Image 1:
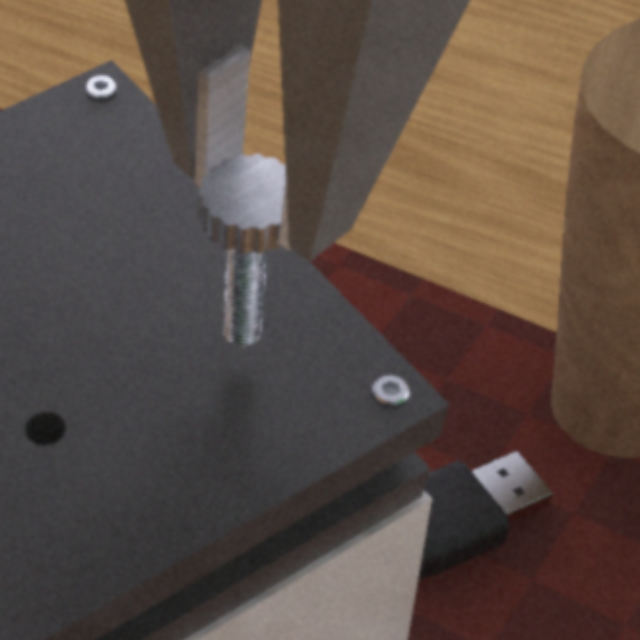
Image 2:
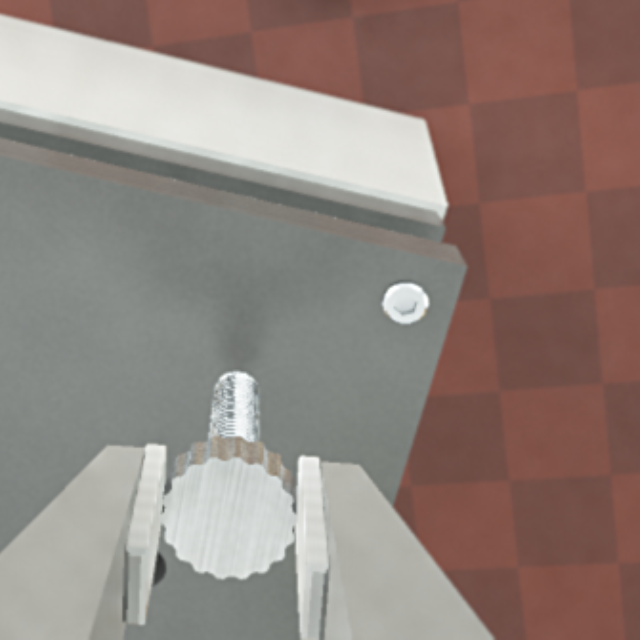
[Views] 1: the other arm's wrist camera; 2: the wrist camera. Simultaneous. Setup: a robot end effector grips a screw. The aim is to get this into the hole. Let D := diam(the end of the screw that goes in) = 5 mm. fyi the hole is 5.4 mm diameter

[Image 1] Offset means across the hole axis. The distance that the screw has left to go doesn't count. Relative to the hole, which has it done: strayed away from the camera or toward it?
away
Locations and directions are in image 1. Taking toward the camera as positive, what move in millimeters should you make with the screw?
10.8 mm
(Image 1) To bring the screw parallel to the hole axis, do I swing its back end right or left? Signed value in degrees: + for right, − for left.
0.5
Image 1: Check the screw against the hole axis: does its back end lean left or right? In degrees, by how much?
0.5 degrees left
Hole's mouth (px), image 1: (45, 428)
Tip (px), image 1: (242, 332)
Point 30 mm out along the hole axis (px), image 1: (26, 276)
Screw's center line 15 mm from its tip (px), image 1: (247, 255)
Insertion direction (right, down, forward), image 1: [0.04, 0.55, 0.83]
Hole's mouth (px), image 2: (144, 567)
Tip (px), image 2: (236, 391)
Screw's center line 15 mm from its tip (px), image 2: (232, 457)
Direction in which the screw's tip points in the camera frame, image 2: [0.10, -0.25, 0.96]
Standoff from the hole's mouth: 5.7 mm
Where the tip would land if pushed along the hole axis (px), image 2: (238, 370)
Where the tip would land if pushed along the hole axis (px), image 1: (240, 359)
